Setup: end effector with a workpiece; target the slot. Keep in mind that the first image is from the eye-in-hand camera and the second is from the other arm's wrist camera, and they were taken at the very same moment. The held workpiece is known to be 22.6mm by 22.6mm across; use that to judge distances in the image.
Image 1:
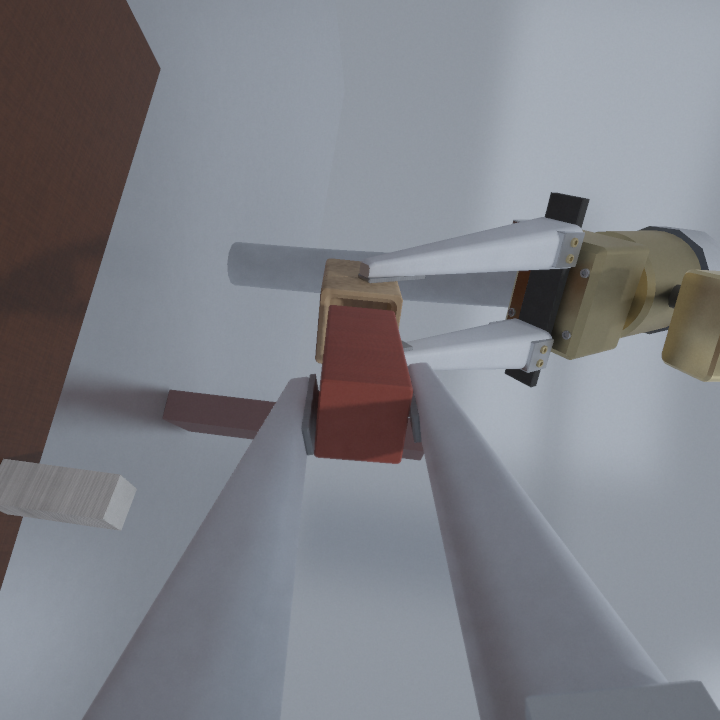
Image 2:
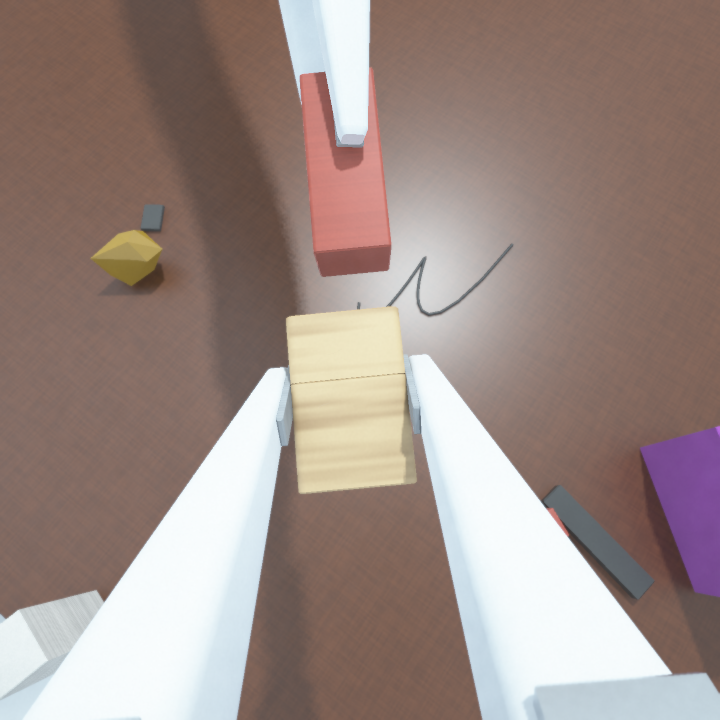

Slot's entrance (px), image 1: (358, 330)
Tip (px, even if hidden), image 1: (358, 338)
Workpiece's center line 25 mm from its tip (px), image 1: (359, 368)
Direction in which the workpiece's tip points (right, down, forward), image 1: [-0.02, -0.41, 0.91]
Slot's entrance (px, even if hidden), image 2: (344, 323)
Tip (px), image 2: (353, 262)
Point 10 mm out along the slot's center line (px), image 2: (341, 291)
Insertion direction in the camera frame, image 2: [0.09, 0.98, -0.16]
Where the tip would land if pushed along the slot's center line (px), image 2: (359, 322)
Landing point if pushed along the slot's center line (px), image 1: (357, 319)
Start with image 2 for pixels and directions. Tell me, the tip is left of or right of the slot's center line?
Right
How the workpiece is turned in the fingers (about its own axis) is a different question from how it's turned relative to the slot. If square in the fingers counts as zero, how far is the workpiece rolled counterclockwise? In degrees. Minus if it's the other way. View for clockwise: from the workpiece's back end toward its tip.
-14
